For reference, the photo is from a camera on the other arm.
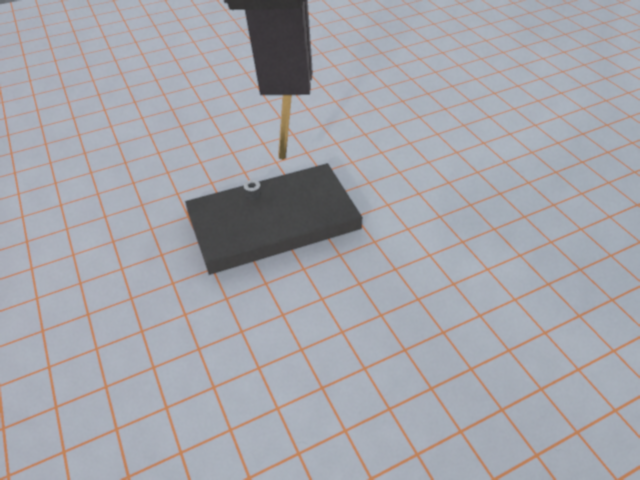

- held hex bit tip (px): [282, 157]
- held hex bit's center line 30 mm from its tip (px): [286, 108]
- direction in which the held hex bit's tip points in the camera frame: [-0.10, 0.67, 0.73]
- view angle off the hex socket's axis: 48°
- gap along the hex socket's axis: 11.3 mm
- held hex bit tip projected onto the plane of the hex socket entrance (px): [283, 174]
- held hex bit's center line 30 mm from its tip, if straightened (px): [278, 107]
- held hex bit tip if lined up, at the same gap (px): [249, 168]
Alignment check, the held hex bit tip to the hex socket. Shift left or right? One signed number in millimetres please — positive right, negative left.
-16.7
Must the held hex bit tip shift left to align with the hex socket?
yes
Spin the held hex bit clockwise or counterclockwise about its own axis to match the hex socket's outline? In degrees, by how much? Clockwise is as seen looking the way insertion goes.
Can't tell exactly from this view: probably between 9° clockwise and 31° counterclockwise. I'd look again from closer, or from another side.
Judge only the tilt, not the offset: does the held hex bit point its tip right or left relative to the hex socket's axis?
left
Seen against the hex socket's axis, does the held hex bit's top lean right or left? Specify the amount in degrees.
right, 7°
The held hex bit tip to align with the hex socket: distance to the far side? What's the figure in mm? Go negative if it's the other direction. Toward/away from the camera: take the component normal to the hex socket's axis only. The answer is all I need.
-6.3
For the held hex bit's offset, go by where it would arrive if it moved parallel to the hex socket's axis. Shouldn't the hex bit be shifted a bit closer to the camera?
Yes
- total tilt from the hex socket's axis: 7°
